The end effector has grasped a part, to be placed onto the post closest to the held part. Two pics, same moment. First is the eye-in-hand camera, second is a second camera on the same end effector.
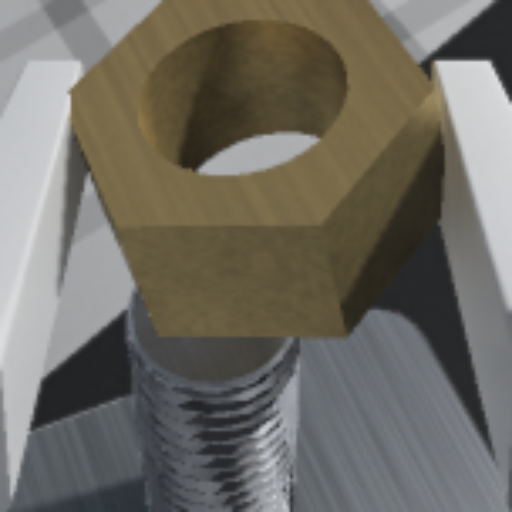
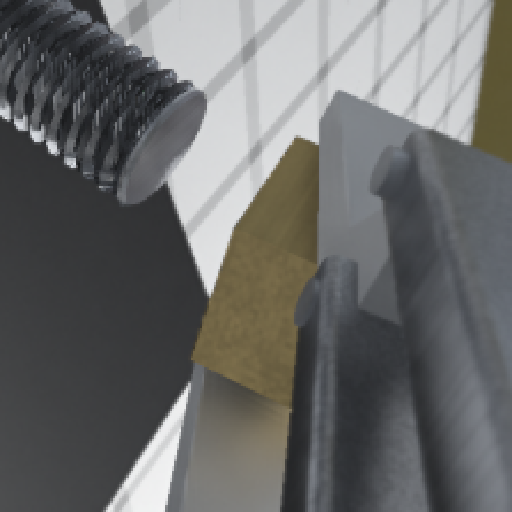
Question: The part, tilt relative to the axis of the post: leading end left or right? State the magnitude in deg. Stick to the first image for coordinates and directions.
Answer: Right, 10 degrees
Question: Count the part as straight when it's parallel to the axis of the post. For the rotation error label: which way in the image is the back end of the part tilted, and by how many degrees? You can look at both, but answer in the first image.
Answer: Left, 10°
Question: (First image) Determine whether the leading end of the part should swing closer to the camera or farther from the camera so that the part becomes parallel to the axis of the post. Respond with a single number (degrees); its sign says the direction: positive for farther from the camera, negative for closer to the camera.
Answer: 4
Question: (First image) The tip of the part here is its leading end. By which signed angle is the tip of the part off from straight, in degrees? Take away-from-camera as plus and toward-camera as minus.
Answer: -4°
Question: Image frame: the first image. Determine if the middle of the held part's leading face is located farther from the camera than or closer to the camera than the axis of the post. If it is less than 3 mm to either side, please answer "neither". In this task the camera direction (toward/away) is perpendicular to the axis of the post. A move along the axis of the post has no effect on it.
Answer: neither
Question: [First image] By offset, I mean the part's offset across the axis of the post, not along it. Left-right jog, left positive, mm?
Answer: 7 mm
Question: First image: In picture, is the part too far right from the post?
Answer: Yes
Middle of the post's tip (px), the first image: [212, 309]
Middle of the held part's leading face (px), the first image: [272, 207]
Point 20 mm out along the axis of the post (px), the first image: [208, 200]
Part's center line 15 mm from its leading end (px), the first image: [245, 107]
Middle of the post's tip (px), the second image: [167, 150]
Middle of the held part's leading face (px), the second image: [253, 256]
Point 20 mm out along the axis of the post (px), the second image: [284, 230]
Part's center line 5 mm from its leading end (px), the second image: [286, 271]
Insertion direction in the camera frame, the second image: [-0.82, -0.53, 0.24]
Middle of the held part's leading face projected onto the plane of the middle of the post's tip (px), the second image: [152, 185]
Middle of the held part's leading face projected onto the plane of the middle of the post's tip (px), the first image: [271, 303]
